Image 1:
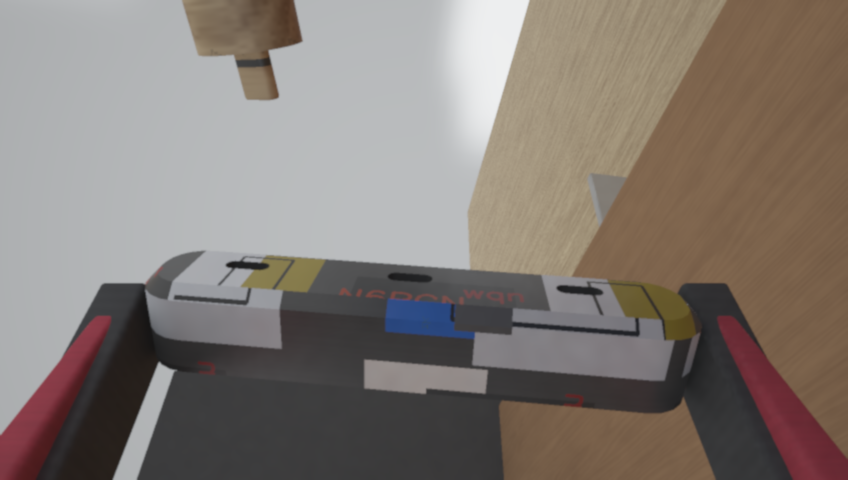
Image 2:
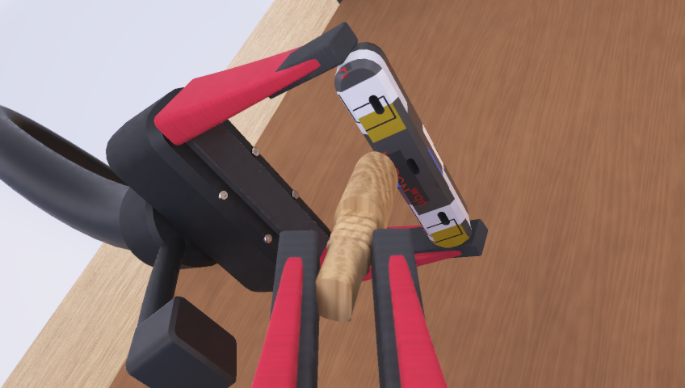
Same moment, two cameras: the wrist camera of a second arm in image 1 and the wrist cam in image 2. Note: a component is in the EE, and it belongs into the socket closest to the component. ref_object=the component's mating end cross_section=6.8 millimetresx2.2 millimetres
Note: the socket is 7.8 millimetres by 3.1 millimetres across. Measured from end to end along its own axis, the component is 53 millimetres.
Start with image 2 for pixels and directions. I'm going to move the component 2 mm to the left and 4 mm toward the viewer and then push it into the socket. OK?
No. Tilt the component's tail end 9 degrees to the right and 6 degrees away from the viewer, pivoting on its tip. Turn it 29 degrees anticlockwise, as seen from its tail end. Then make that move, and guide it straight in.
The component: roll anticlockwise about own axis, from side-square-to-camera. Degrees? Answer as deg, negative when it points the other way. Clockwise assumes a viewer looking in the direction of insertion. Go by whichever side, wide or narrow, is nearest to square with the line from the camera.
14
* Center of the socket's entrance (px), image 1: (247, 265)
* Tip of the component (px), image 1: (262, 98)
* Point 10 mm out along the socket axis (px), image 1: (242, 211)
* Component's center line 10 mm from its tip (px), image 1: (245, 30)
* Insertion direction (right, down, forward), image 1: [-0.04, 0.92, 0.38]
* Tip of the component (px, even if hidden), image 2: (380, 167)
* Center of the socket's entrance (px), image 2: (376, 104)
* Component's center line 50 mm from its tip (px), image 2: (336, 289)
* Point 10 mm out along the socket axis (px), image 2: (375, 120)
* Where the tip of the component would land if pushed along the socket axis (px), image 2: (382, 116)
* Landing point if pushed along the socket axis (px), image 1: (273, 268)
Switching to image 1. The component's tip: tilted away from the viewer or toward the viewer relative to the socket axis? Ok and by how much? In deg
Away, 1 degree
